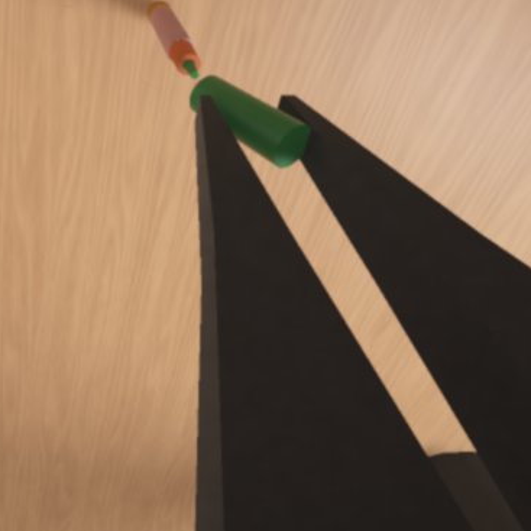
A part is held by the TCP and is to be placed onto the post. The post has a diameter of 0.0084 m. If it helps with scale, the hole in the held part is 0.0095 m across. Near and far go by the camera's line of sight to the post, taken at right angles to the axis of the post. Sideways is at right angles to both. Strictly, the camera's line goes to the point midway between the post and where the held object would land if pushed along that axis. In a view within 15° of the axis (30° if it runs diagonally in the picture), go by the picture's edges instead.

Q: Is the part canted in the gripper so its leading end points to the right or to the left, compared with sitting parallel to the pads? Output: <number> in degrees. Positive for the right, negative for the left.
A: -26.2
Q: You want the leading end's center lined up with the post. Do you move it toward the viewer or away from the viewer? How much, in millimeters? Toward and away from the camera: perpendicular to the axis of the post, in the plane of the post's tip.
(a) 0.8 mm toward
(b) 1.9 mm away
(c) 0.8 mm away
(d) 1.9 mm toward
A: d
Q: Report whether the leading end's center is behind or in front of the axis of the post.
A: behind
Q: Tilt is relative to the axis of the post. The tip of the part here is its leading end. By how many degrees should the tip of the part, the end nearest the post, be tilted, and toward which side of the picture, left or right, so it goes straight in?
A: 22.5° to the right
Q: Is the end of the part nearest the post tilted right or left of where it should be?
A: left
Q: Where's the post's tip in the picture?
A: x=194, y=75
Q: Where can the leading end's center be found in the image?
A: x=205, y=93
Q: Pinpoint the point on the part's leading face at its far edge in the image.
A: x=210, y=107
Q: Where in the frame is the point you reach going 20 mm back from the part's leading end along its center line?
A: x=258, y=126
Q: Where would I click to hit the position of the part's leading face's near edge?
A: x=199, y=79
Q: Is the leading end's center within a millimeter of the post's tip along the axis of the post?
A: no
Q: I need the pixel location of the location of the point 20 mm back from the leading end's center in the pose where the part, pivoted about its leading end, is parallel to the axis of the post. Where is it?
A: x=226, y=130
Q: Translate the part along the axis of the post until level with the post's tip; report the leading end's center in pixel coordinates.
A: x=197, y=80
